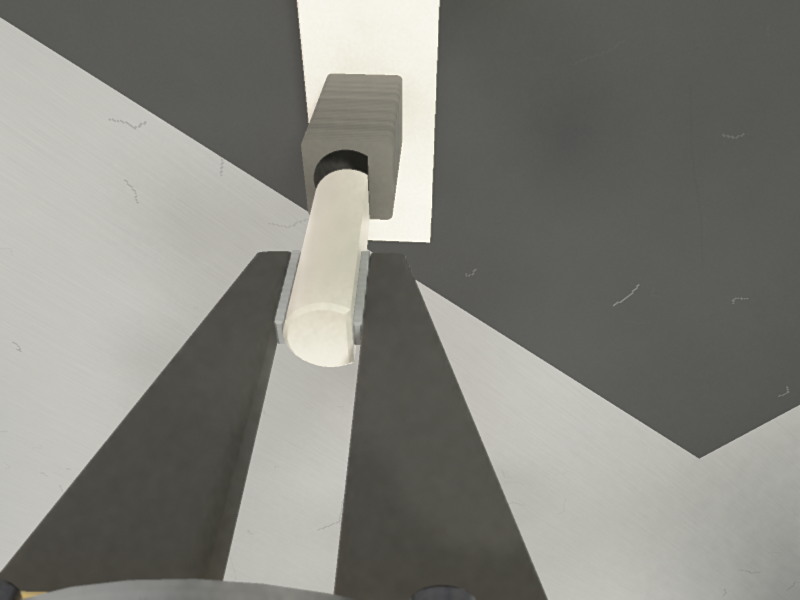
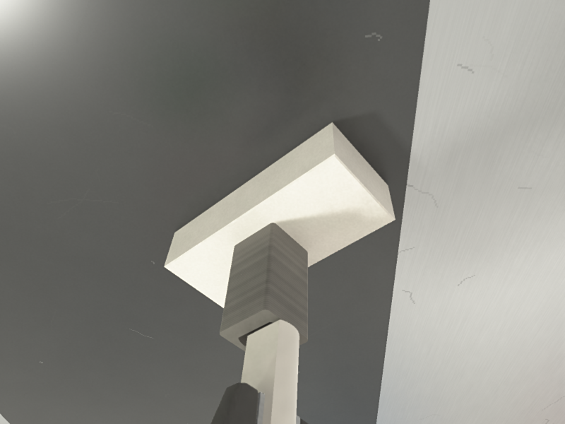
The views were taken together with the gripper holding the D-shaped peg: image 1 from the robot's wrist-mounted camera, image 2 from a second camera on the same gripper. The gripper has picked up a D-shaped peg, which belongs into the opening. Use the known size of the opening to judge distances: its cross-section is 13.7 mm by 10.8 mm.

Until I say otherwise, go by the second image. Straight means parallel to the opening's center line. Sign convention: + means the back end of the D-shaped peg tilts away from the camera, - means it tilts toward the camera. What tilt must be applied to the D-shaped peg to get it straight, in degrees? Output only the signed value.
+2
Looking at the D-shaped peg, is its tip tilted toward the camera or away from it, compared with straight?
away
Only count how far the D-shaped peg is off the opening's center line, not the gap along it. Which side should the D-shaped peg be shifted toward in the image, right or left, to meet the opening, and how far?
Left, 2 mm
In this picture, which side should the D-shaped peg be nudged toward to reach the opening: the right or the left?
It should be nudged toward the left.
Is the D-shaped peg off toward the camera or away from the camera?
toward the camera
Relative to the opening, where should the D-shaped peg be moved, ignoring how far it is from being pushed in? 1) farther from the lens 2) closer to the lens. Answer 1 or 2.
1
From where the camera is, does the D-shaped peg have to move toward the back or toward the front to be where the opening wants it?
back
